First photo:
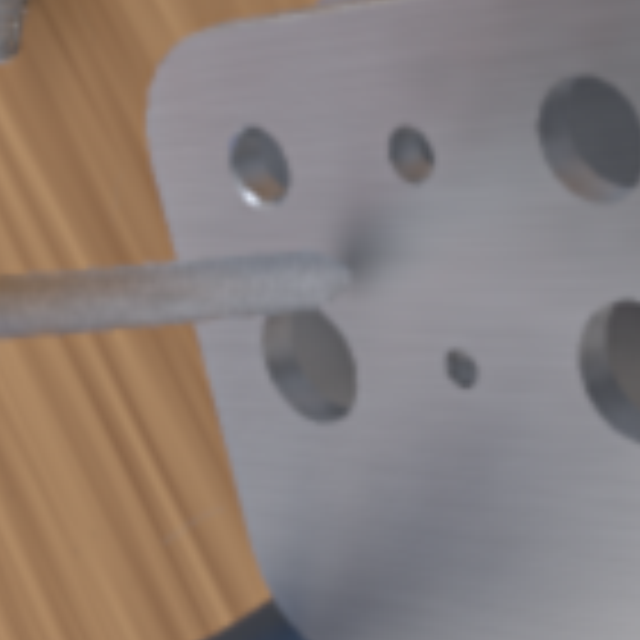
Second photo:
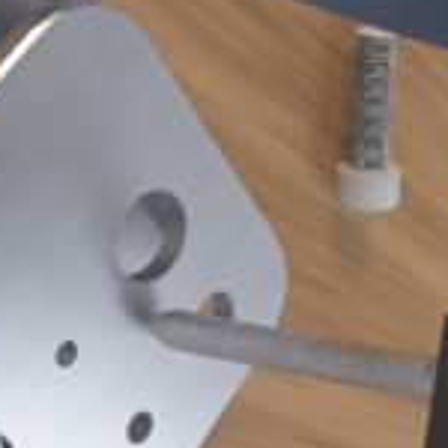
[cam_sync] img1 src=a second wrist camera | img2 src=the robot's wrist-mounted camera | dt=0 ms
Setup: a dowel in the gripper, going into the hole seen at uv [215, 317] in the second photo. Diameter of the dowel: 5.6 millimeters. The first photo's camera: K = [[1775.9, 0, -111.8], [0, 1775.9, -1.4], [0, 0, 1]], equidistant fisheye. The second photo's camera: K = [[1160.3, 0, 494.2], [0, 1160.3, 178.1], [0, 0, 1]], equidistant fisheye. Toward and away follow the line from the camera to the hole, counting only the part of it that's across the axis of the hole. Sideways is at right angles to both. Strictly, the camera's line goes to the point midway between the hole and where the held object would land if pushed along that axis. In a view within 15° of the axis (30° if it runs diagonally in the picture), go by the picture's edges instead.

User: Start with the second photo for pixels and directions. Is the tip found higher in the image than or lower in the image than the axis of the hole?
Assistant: Lower

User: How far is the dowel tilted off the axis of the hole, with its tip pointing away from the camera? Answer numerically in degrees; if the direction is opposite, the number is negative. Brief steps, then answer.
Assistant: If it were straight, the dowel would be seen about 47° from end-on
It's seen about 67° from end-on
Its back end leans 67 - 47 = 20° away from the camera, so its tip points towards the camera
Answer: -20

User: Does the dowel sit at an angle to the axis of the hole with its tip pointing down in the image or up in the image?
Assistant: Down

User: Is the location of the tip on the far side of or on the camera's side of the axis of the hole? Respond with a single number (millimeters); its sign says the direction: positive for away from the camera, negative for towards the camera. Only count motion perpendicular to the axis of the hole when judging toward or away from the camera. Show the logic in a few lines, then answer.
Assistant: The second photo: tip at (151, 324), hole at (215, 317)
The first photo: tip at (343, 276), hole at (258, 167)
Let g be the gap along the axis, d the offset away from the second photo's camera, and s the offset downward in the second photo
s ≈ 4.4 mm
In the second photo it looks -7.9 mm out along the axis: 0.77 g + 0.64 d - 0.01 s = -7.9
In the first photo it looks 12.4 mm across the axis (down is positive): -0.99 d - 0.11 s = 12.4
Solving: g = 0.6 mm, d = -13.0 mm
Answer: -13.0
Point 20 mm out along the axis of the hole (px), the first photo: (99, 235)
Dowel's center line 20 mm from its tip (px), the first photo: (142, 295)
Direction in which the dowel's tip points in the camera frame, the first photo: [0.97, -0.03, 0.24]
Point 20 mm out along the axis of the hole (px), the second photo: (320, 359)
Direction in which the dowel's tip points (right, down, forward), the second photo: [-0.98, -0.15, 0.13]
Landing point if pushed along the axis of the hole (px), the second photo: (148, 322)
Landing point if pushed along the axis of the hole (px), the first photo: (348, 274)
